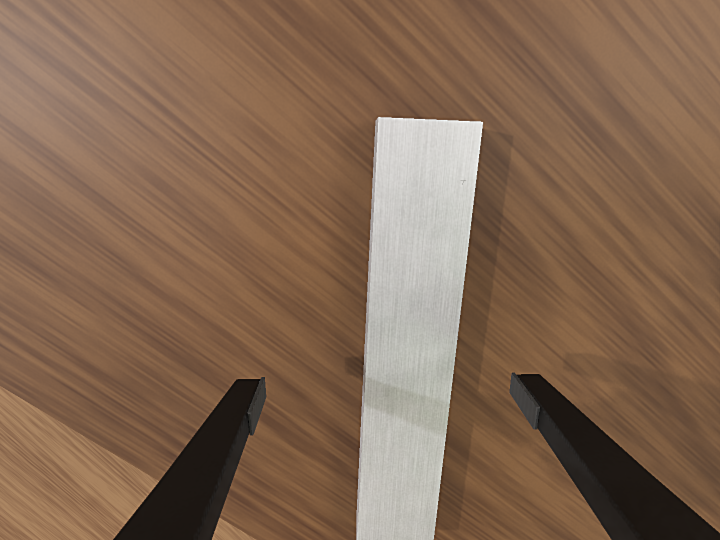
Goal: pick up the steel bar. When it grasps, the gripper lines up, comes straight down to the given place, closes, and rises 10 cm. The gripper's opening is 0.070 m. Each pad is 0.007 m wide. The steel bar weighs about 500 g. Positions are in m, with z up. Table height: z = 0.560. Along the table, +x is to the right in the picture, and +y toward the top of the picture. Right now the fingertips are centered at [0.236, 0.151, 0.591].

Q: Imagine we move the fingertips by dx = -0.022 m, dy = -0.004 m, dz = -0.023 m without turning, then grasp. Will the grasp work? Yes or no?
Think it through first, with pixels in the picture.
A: Open fingertips: [214, 361] and [418, 357]
Their height above the table: 0.008 m
Way in: a finger hits the steel bar at [424, 358].
Answer: No
